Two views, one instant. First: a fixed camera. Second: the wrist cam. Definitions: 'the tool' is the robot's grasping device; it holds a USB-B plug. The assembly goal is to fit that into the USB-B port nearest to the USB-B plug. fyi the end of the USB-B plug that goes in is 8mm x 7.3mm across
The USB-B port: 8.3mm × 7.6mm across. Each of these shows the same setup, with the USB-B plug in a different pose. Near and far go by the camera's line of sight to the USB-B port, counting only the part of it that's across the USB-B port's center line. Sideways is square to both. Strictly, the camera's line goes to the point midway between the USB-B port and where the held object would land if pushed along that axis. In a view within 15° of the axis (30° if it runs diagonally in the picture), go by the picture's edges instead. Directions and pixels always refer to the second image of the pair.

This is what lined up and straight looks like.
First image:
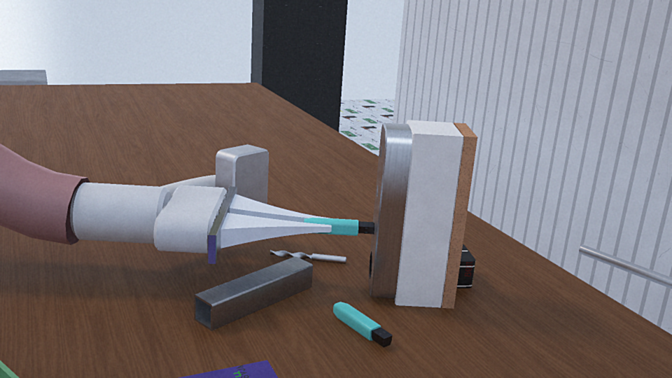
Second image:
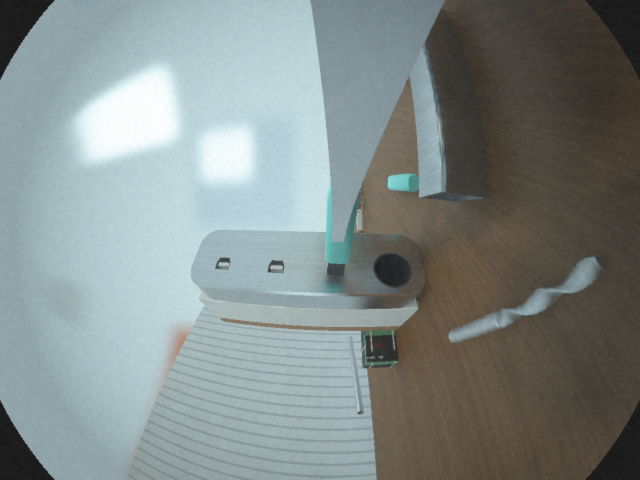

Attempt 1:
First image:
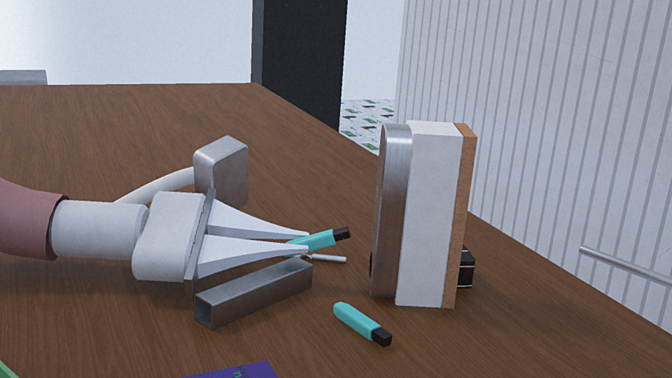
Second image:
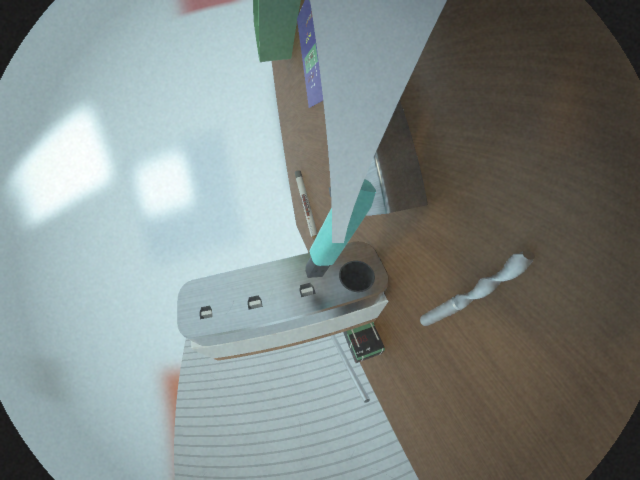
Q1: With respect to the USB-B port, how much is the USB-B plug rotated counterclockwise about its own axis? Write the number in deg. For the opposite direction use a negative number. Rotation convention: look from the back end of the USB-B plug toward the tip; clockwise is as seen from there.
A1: +1
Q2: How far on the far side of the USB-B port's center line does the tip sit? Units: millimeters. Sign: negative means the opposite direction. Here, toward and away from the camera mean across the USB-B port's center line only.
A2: +1
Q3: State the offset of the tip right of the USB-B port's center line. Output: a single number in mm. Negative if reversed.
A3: +4
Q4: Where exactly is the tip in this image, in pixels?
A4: (312, 271)
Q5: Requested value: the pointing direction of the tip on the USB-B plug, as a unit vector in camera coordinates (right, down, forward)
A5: [-0.35, 0.64, 0.68]

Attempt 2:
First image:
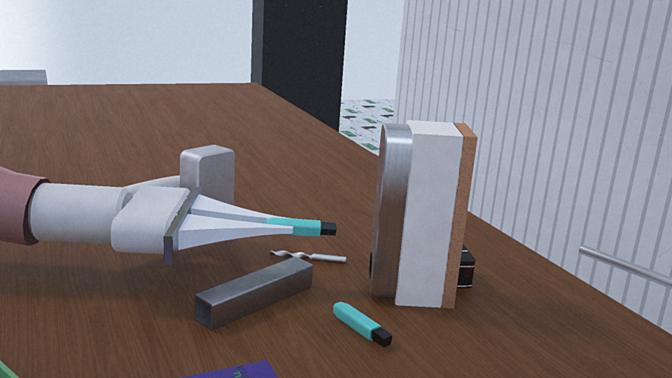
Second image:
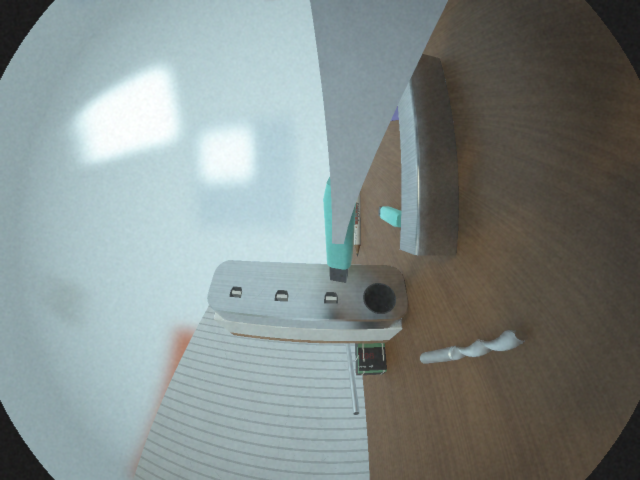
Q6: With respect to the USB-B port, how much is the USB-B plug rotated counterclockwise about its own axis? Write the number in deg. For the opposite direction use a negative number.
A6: -13
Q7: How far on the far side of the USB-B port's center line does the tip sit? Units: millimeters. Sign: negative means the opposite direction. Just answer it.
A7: 0
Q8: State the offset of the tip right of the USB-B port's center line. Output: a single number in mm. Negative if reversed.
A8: +3
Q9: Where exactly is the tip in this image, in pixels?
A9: (339, 275)
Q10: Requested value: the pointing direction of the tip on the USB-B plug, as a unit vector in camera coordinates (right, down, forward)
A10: [0.06, 0.70, 0.71]

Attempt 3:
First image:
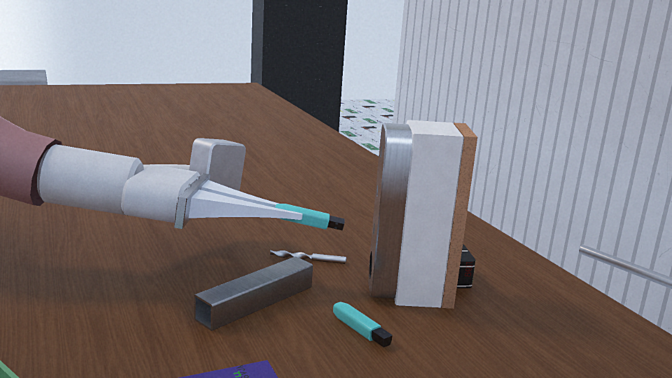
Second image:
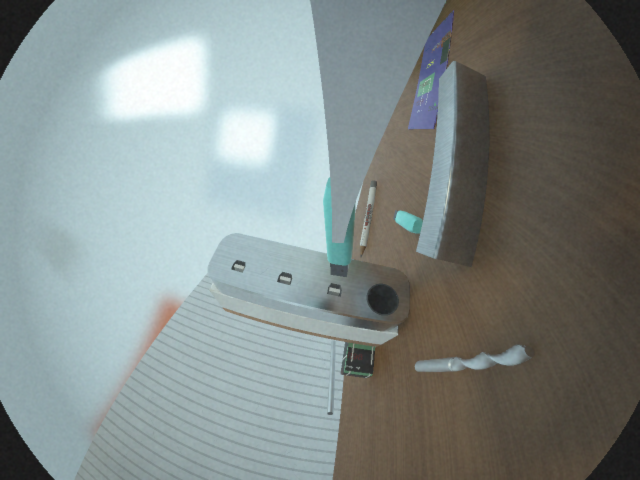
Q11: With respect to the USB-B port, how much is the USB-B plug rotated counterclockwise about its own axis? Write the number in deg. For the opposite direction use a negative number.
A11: -2
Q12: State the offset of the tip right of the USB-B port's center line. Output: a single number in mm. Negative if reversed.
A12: -1
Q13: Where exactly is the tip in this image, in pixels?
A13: (340, 270)
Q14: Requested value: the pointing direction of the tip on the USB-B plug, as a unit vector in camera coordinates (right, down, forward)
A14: [0.07, 0.64, 0.77]

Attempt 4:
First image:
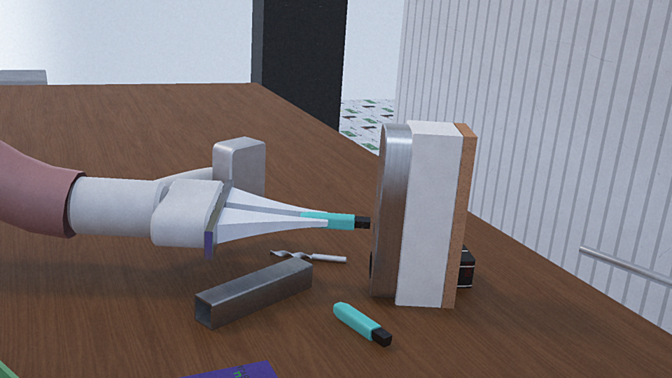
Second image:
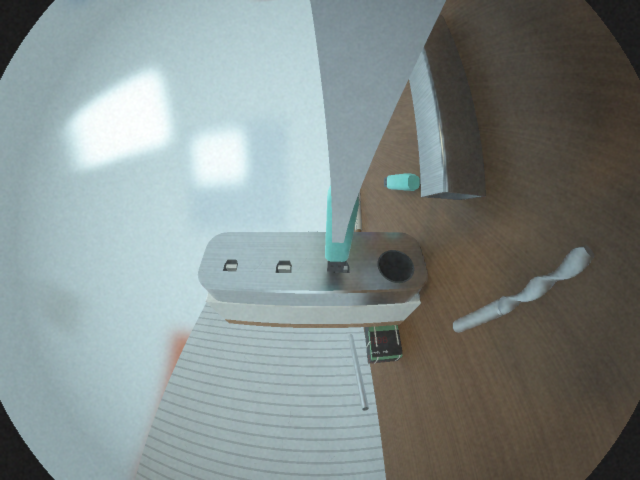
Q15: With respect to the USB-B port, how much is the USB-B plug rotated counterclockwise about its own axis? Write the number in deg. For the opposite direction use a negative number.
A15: -2
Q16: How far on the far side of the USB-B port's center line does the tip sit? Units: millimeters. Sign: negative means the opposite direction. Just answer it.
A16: -2
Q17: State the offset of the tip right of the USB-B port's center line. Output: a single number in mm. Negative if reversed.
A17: -3
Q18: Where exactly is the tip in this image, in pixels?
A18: (335, 265)
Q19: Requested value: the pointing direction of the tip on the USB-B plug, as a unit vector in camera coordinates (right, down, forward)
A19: [0.00, 0.58, 0.81]
